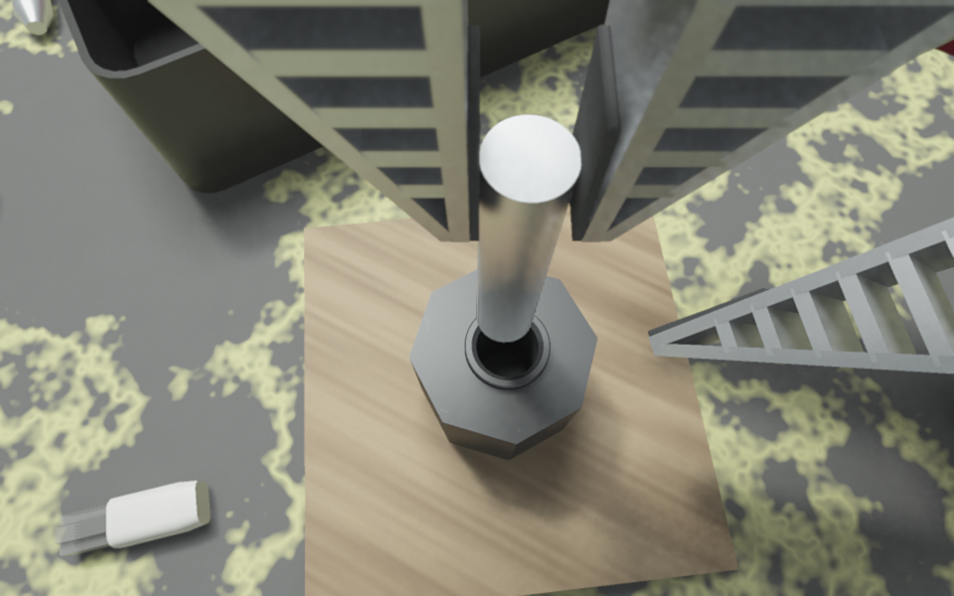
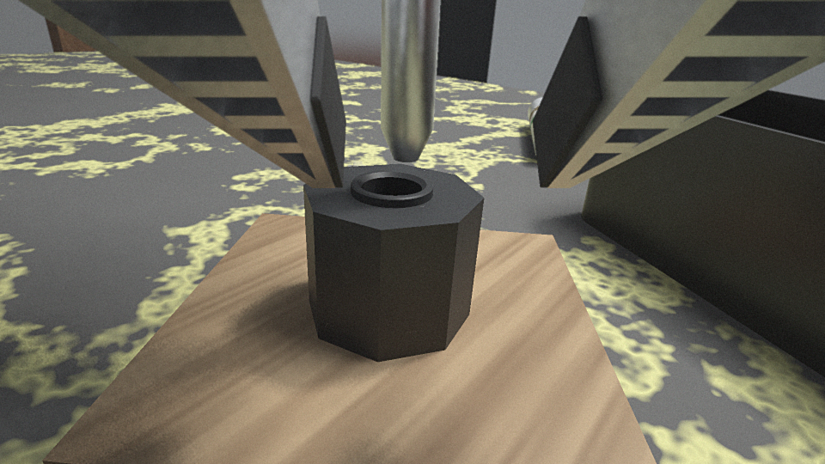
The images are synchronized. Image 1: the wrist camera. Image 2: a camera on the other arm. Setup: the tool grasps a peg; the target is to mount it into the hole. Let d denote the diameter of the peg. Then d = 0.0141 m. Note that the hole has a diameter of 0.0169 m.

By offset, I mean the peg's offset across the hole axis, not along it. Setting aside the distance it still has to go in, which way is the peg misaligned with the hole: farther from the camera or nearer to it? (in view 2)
Farther

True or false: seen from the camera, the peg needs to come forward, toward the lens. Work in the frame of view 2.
True

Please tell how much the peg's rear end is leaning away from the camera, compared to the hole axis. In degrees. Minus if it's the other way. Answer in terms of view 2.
0

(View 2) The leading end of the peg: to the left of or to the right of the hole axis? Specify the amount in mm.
4 mm right

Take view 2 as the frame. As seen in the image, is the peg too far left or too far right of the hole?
Too far right
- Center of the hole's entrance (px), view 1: (507, 345)
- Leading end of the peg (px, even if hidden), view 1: (502, 324)
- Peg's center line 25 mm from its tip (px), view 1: (508, 290)
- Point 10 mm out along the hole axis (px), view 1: (509, 333)
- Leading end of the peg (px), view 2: (406, 158)
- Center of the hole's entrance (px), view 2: (392, 183)
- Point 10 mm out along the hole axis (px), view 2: (393, 148)
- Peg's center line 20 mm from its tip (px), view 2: (408, 83)
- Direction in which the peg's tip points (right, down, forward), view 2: [-0.03, 0.90, 0.44]
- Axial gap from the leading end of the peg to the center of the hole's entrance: 7 mm
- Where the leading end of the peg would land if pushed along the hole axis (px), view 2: (404, 182)
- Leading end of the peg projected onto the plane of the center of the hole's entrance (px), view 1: (501, 333)

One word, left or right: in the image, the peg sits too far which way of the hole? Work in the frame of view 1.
left

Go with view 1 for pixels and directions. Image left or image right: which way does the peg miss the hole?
Image left
